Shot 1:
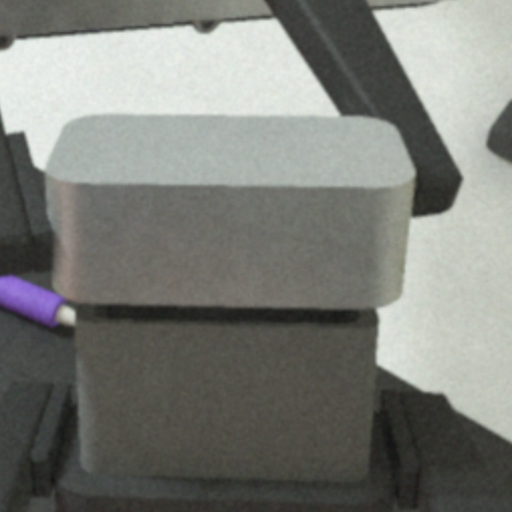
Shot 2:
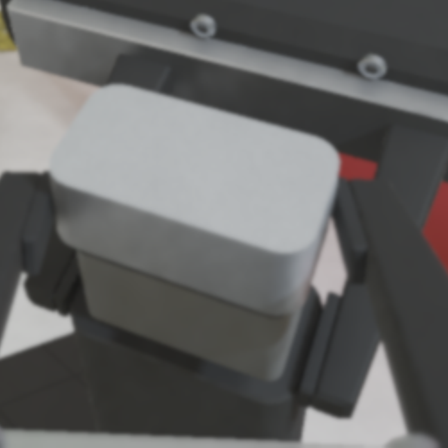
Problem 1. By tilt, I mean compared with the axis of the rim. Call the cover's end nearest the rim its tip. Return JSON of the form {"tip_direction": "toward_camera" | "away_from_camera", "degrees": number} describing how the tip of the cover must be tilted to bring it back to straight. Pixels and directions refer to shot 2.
{"tip_direction": "away_from_camera", "degrees": 4}
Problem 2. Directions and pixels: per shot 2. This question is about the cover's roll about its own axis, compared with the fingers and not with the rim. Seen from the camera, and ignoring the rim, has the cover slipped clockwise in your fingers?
Yes
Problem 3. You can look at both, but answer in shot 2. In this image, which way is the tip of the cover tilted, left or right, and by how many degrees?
Left, 2 degrees
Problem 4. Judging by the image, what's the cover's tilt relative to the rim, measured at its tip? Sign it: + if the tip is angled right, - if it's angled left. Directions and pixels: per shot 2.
-2°
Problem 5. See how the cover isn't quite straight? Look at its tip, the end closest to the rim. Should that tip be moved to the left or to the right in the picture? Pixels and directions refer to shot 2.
Right
